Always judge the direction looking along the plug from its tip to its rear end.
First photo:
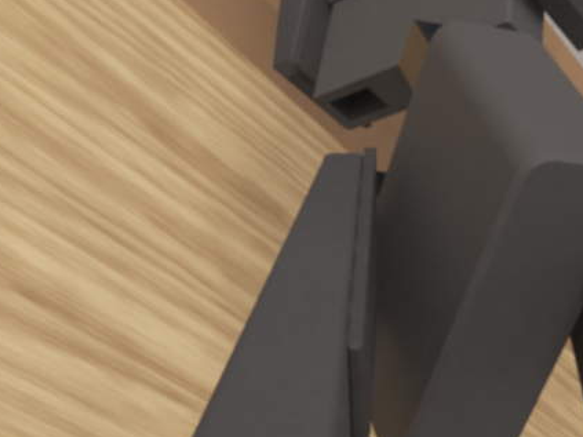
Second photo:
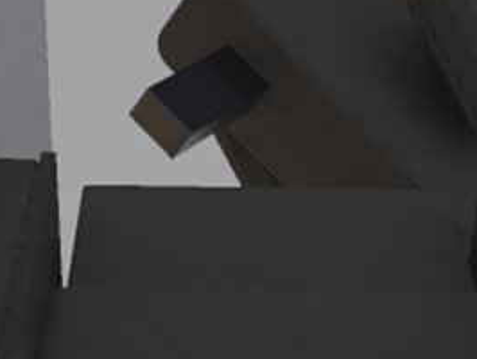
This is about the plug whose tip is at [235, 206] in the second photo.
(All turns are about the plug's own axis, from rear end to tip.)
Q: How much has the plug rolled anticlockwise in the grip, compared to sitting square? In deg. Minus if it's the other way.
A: 17
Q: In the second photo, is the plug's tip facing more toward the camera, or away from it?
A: Toward
